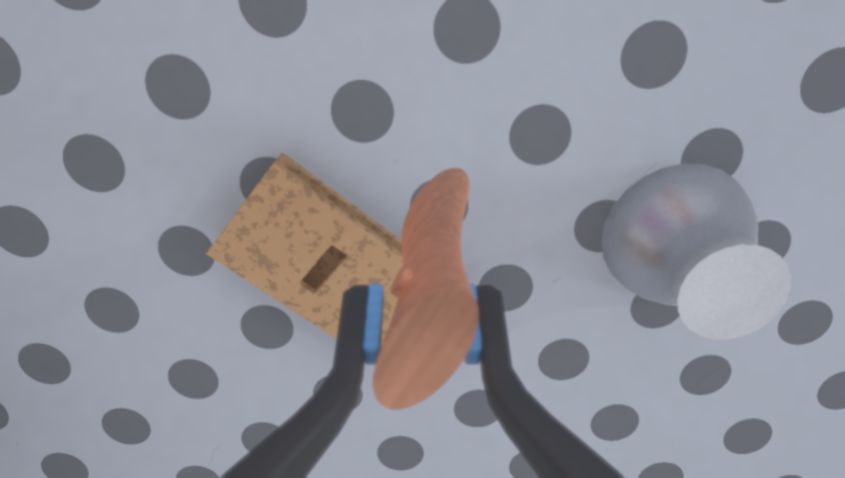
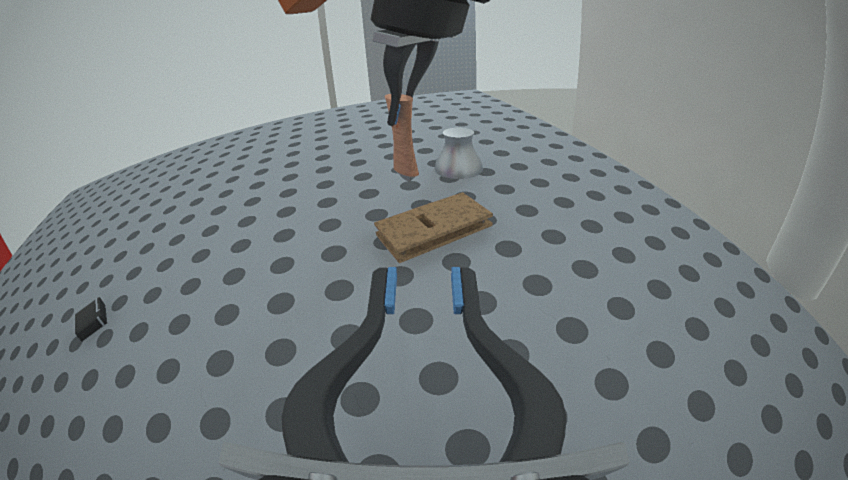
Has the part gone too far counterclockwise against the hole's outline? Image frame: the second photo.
Yes
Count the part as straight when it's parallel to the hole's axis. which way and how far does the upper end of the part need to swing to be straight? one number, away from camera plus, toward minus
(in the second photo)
+3°
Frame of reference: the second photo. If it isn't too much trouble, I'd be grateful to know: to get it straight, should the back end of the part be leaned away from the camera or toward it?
Away
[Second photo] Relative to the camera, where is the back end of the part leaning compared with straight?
Toward the camera
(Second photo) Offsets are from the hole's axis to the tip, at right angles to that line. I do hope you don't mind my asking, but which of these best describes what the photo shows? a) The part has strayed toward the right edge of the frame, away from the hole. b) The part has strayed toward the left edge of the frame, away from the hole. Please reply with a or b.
b
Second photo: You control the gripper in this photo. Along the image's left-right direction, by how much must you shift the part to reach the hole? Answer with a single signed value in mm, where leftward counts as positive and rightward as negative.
-11 mm
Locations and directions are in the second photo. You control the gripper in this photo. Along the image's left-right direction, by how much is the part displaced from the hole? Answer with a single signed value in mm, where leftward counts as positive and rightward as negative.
+11 mm
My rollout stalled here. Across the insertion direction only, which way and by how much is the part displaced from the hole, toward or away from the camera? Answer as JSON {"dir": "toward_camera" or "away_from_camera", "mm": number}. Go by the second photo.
{"dir": "away_from_camera", "mm": 42}
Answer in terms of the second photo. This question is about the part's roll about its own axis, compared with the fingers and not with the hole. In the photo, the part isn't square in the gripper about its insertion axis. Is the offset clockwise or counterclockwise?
Clockwise
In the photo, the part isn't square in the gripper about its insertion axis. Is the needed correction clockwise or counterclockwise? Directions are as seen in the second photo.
Counterclockwise
